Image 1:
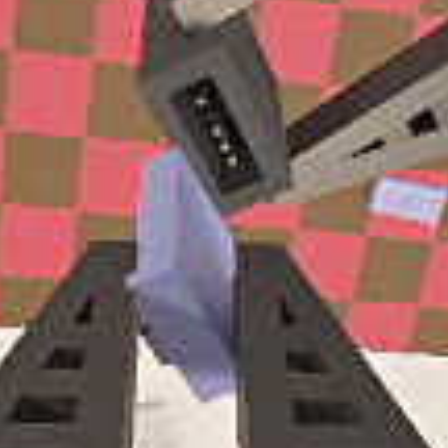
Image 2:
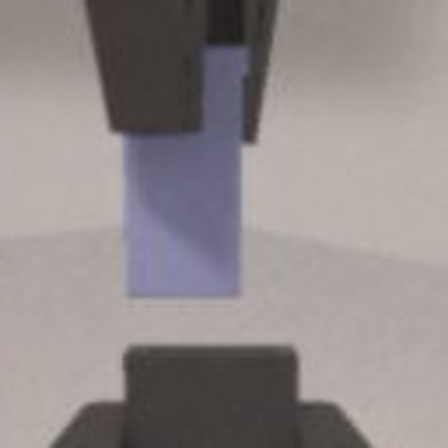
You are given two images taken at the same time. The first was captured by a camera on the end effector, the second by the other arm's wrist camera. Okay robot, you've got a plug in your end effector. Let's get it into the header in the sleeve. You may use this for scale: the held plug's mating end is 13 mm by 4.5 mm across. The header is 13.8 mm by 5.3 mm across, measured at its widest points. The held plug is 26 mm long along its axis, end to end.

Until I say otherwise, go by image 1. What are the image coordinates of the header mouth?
(217, 138)

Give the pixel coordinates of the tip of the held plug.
(188, 202)

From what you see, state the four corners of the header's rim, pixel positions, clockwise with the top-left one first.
(166, 95), (210, 73), (265, 178), (223, 198)

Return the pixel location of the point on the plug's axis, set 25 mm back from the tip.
(187, 331)

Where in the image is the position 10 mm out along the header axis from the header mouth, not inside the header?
(218, 178)

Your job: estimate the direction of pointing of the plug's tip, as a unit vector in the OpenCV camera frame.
[0.00, -0.58, 0.82]

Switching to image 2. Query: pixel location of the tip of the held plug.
(184, 296)

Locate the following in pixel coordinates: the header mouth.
(211, 349)

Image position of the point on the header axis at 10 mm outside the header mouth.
(211, 257)

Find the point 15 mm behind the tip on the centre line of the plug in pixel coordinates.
(182, 160)

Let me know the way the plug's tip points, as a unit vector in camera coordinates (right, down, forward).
[0.00, 0.97, 0.24]

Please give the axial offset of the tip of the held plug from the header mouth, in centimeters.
0.5 cm

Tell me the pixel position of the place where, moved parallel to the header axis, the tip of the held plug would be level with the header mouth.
(184, 344)

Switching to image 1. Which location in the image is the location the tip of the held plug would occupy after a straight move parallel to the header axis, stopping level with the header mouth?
(188, 180)

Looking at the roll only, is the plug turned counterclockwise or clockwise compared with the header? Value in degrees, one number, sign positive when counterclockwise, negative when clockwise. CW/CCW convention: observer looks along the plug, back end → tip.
1.4

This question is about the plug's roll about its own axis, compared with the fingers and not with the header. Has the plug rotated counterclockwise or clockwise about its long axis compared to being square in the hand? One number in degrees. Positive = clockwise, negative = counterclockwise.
-29.0

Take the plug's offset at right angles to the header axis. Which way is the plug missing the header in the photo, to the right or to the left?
It's missing it to the left.

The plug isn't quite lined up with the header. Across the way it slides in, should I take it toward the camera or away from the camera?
toward

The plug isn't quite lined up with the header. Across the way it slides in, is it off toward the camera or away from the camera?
away

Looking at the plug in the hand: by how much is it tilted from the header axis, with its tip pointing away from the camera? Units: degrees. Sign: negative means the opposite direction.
-0.3

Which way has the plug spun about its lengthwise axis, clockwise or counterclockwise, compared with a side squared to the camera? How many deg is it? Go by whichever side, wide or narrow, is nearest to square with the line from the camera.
Counterclockwise, 28.7 degrees

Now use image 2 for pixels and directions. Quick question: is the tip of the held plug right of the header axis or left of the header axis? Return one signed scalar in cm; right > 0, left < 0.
-0.3

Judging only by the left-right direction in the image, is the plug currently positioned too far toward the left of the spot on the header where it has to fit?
Yes
